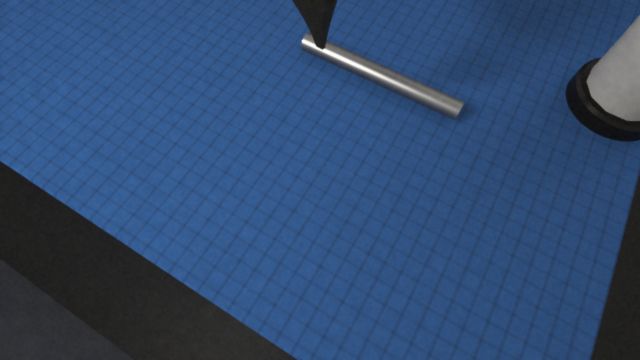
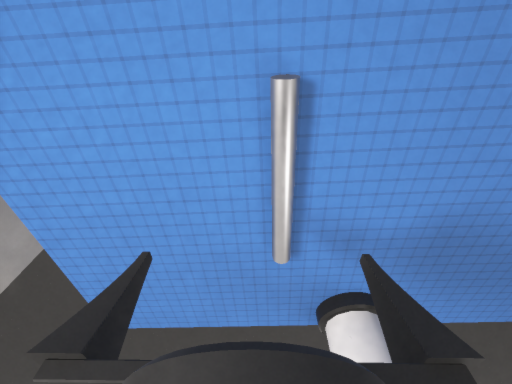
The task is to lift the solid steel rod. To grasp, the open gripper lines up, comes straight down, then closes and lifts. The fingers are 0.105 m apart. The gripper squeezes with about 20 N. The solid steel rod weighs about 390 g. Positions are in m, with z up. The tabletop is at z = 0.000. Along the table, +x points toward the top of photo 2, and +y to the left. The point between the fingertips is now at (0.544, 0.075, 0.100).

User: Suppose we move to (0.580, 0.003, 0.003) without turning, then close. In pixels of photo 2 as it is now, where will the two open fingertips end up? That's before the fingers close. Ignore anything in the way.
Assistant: (282, 120) and (424, 121)

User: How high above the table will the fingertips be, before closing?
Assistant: 0.003 m

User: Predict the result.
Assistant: A finger hits the solid steel rod on the way in.
